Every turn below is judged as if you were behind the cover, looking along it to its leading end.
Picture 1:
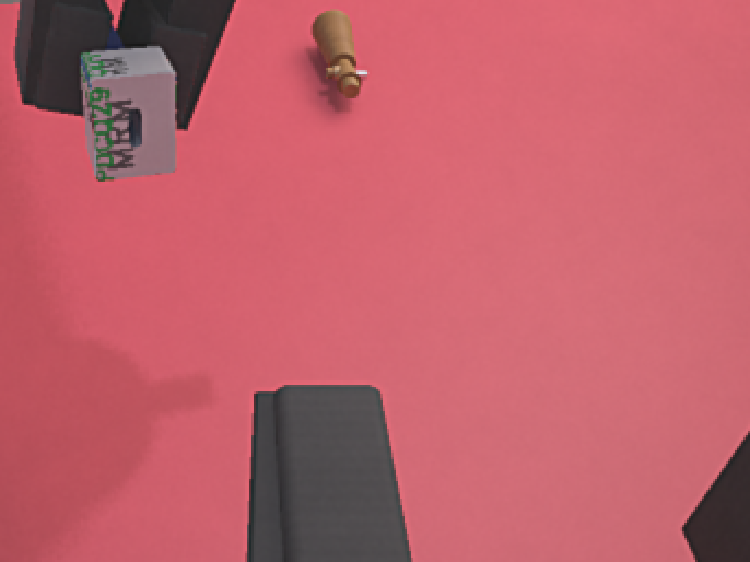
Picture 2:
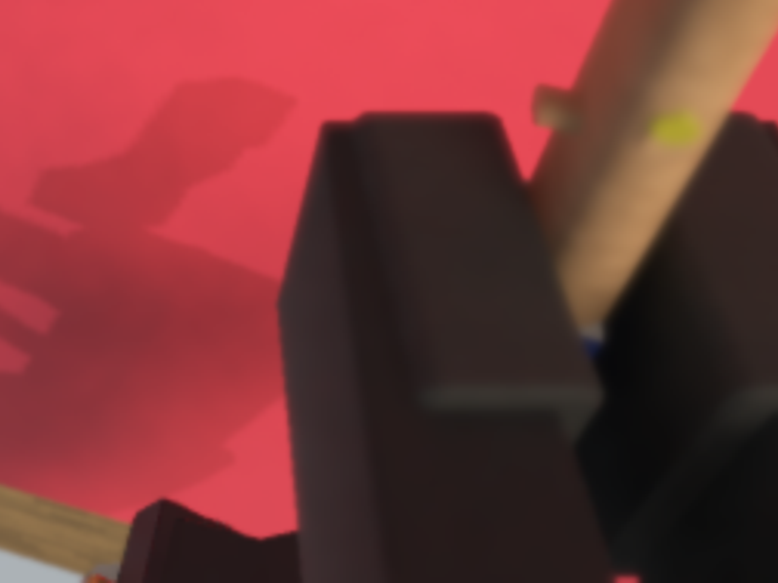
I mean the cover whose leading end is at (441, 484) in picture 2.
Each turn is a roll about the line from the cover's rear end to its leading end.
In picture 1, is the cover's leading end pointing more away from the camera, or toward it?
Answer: toward
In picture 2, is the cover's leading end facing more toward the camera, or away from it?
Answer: away
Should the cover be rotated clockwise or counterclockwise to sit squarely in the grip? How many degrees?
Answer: counterclockwise, 16°
